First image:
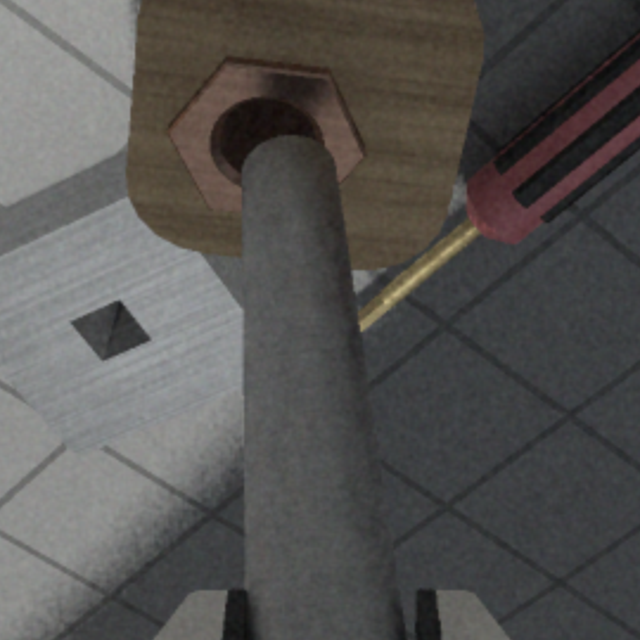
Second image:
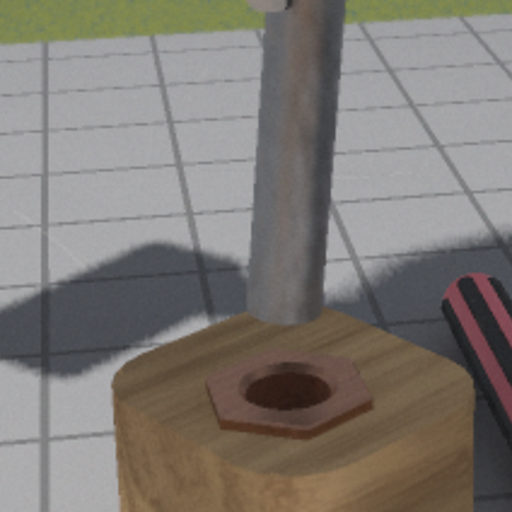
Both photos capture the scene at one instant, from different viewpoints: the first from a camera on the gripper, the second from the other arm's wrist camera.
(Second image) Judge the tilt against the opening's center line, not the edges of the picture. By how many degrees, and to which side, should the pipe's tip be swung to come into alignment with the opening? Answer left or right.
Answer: 5 degrees, right
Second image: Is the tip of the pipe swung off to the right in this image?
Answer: No.
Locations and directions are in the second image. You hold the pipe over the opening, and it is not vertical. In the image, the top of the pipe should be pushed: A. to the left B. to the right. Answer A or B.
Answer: A
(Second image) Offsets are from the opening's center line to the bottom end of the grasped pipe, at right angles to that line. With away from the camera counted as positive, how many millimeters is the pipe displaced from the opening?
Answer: 5.0 mm
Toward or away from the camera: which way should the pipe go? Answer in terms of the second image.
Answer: Toward the camera
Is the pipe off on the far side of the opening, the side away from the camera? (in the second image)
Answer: Yes
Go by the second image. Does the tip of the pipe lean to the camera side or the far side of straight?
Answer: It leans to the camera side, by 2°.
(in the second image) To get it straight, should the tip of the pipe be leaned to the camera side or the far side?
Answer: Lean it 2° to the far side.
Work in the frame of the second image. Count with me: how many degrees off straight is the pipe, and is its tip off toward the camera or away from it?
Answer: 2 degrees, toward the camera.
